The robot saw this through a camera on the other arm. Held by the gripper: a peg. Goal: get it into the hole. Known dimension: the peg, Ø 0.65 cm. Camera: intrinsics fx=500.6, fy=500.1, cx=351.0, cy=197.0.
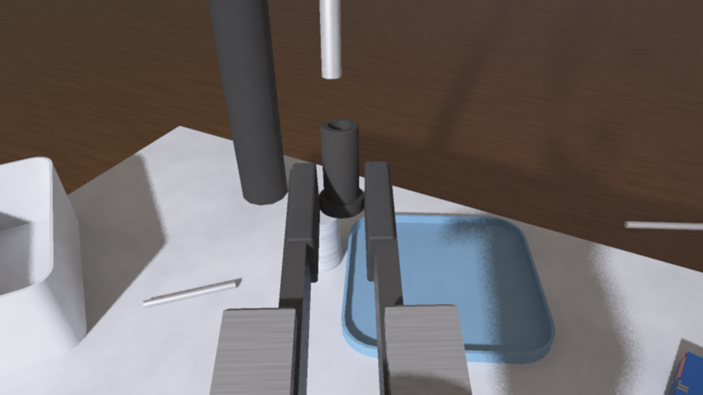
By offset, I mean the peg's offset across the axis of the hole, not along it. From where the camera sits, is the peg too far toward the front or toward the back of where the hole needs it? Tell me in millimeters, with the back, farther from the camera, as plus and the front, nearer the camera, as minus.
+30.1 mm
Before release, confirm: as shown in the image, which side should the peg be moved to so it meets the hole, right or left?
Right
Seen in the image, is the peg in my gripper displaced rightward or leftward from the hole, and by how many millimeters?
Leftward, 1.9 mm
